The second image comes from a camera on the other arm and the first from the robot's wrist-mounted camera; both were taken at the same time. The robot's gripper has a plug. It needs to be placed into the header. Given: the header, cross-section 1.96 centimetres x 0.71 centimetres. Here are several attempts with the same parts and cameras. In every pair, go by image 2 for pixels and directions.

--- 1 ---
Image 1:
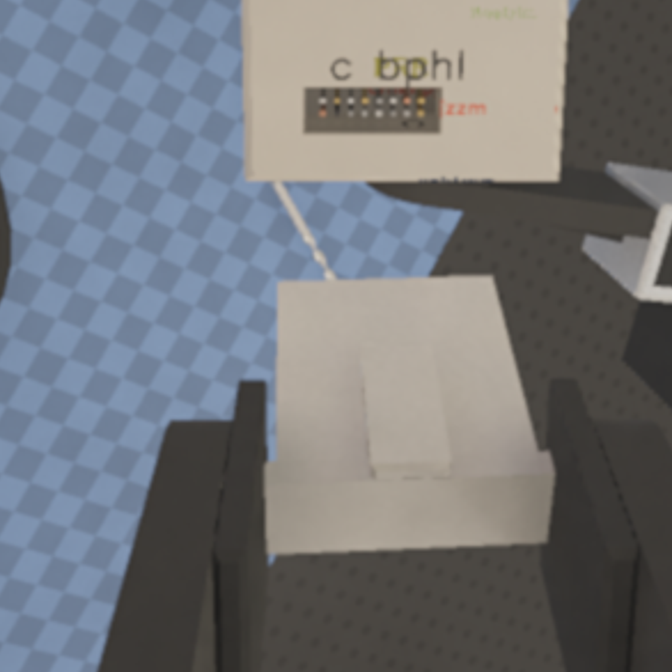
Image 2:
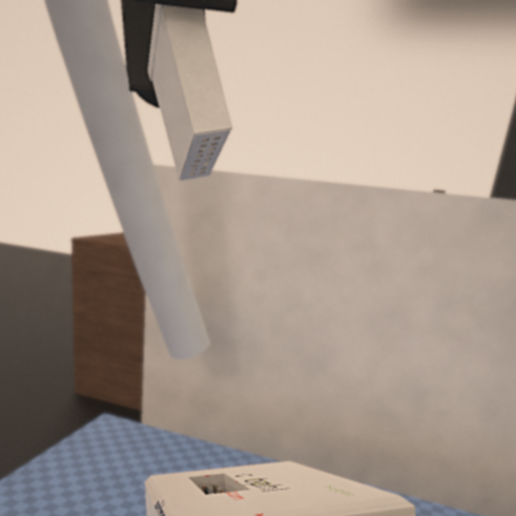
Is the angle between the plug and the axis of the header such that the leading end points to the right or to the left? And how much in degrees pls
11° right
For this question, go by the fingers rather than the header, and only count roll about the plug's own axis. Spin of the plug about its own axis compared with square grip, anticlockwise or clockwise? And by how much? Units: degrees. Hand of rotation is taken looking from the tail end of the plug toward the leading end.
0°
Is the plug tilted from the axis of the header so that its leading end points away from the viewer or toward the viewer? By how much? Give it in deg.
5° away
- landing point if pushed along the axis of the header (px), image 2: x=226, y=480
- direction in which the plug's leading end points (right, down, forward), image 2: [0.25, 0.97, 0.05]

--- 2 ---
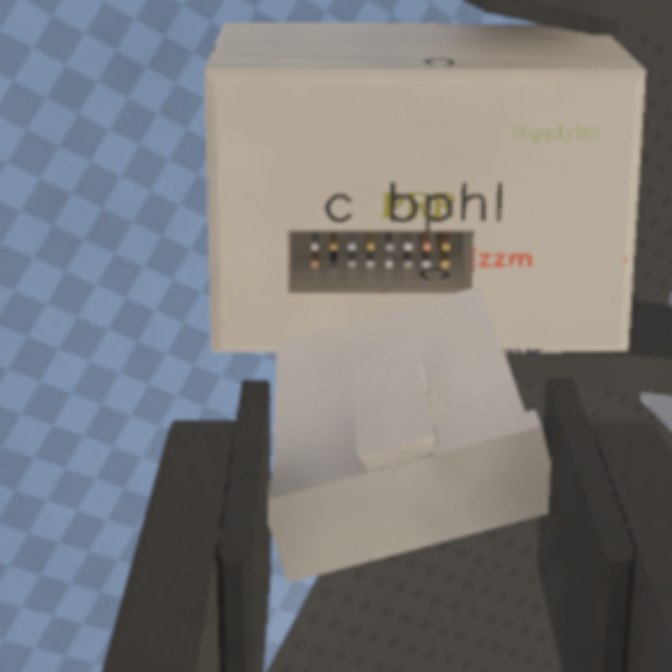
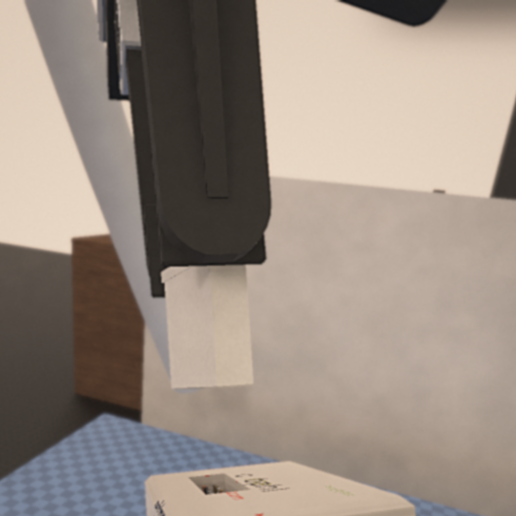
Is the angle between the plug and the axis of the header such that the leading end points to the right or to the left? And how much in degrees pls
0°
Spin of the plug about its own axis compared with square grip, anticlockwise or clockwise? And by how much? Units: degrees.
15° anticlockwise
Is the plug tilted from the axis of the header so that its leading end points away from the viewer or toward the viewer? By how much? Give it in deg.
2° away
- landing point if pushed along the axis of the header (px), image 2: x=215, y=482
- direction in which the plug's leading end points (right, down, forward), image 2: [0.06, 1.00, 0.00]

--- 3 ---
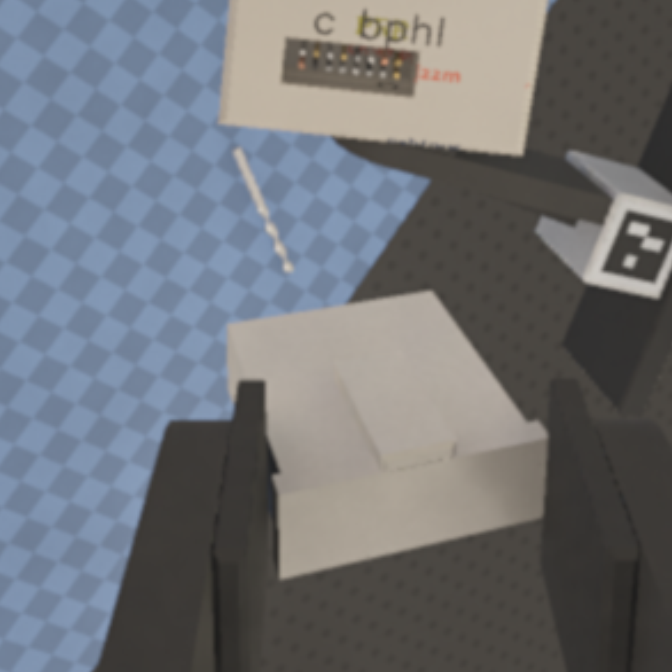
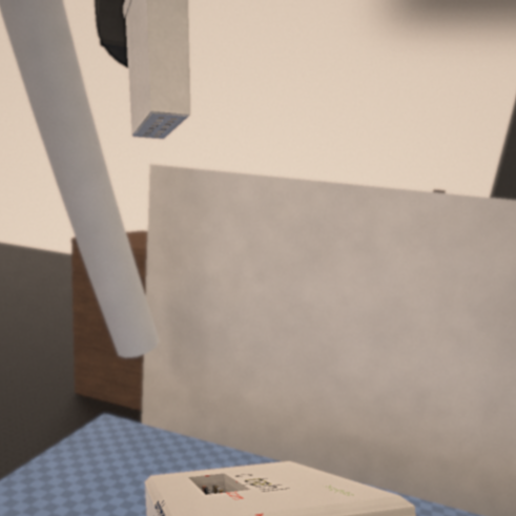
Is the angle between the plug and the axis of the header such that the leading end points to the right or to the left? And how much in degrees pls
2° left
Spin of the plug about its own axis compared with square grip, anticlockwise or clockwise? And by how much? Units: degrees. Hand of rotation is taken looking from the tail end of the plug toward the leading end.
0°
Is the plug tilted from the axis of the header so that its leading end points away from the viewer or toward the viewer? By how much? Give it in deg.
17° away
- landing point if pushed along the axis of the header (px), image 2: x=182, y=484
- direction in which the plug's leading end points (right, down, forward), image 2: [0.00, 0.97, 0.25]

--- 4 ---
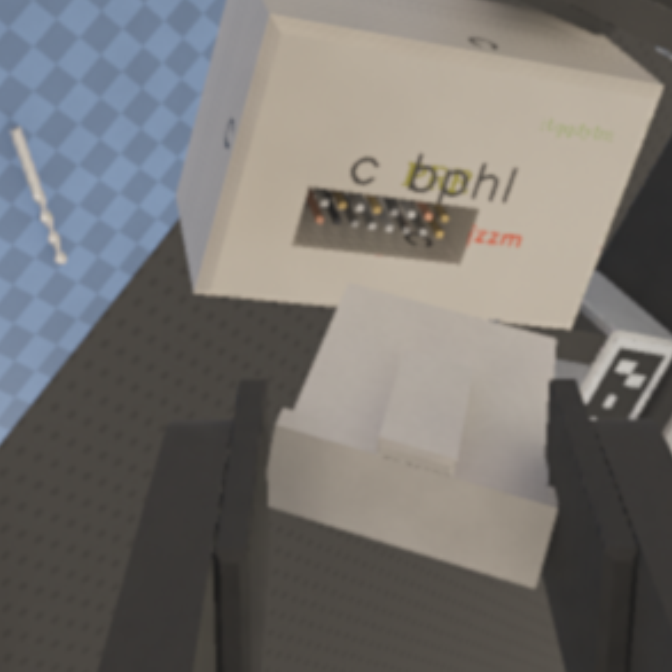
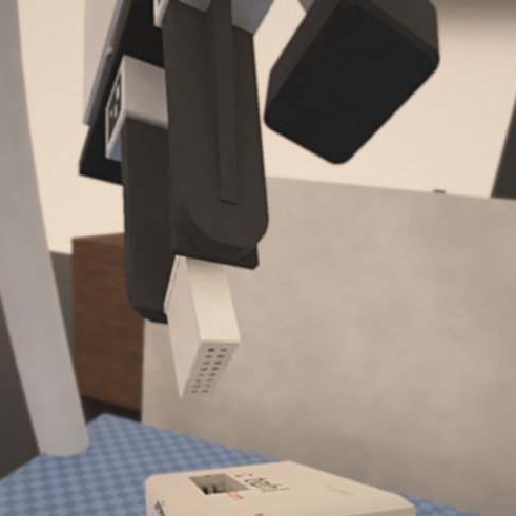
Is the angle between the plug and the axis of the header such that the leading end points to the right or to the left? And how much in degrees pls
6° right
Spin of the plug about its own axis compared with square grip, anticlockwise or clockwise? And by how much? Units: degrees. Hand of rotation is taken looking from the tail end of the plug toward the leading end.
10° clockwise
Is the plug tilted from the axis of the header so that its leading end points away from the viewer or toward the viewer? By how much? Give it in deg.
26° toward
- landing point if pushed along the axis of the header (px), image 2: x=215, y=482
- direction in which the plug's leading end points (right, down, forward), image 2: [0.19, 0.87, -0.46]
